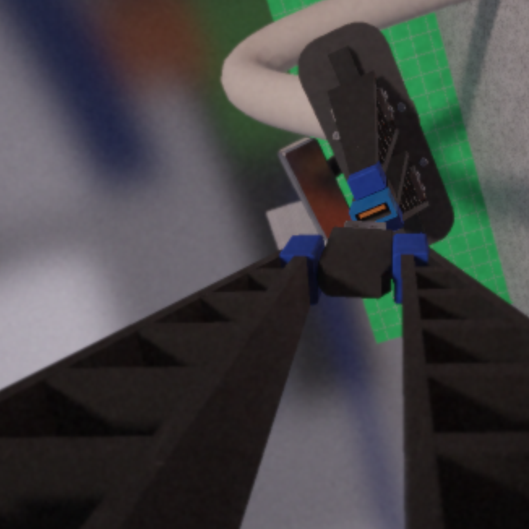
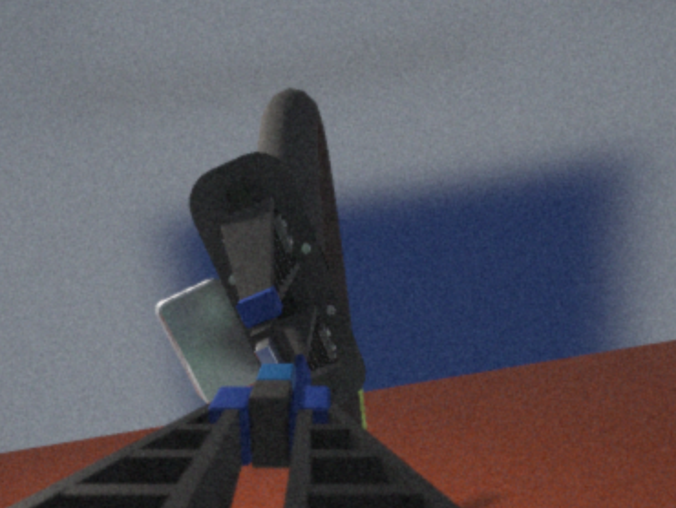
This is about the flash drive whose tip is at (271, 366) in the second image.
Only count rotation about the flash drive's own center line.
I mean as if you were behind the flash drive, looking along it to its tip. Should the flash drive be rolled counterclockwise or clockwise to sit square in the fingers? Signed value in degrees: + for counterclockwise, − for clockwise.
4

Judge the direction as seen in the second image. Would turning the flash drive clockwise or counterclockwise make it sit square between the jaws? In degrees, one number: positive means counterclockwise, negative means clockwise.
-4

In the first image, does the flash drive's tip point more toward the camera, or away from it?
Away
